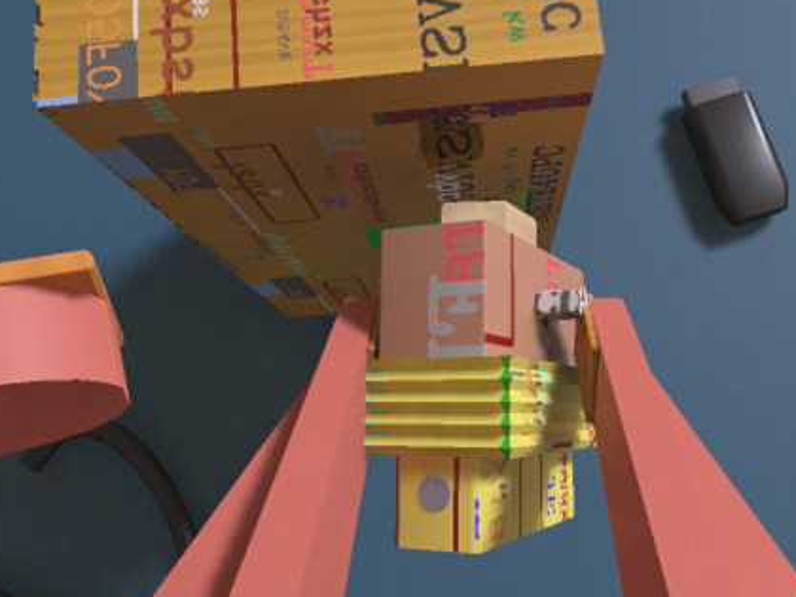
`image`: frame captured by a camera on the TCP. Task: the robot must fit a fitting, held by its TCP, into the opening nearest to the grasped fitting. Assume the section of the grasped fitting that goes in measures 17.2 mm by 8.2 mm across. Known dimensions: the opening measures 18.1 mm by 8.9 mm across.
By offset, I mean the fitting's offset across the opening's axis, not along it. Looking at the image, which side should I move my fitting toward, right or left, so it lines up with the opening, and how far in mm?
Left, 5 mm

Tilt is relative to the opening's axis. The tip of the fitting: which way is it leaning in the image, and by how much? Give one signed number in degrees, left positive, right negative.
-6°

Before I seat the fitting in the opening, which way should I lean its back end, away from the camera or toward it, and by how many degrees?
Toward the camera, by 5 degrees.
